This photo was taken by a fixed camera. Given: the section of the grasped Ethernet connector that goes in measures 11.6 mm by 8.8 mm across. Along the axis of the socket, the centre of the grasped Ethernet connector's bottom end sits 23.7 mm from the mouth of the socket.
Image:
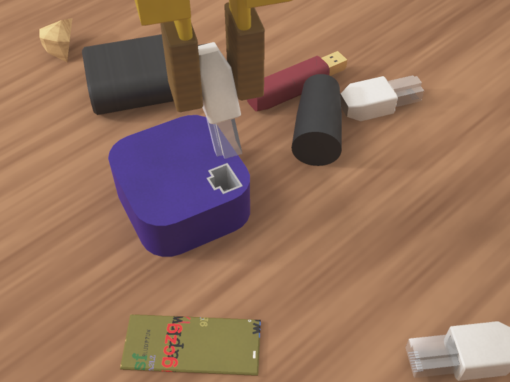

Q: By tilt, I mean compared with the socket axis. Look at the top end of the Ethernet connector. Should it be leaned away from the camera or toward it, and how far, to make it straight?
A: Toward the camera, 20.1 degrees
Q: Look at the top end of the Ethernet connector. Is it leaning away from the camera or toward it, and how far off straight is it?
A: Away from the camera, 20.1 degrees
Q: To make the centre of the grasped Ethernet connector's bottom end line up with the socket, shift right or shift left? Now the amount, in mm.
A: Left, 2.5 mm
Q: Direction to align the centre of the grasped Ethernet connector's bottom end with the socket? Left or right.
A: Left
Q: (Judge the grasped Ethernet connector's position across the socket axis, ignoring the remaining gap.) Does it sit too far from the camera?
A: No.
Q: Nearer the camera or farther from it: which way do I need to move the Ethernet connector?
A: Farther from it.
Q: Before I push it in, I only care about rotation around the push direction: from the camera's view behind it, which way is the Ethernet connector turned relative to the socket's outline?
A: Clockwise
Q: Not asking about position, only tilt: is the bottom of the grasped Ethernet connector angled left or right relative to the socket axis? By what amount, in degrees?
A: Right, 9.2°
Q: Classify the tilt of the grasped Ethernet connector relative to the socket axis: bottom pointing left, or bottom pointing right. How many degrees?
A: Right, 9.2°
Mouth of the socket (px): (225, 178)
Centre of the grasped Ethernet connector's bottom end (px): (230, 150)
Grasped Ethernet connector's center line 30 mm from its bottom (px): (212, 72)
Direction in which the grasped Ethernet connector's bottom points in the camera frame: [0.18, 0.84, 0.51]
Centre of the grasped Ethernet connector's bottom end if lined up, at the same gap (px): (222, 136)
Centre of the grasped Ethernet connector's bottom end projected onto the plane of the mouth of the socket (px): (232, 191)
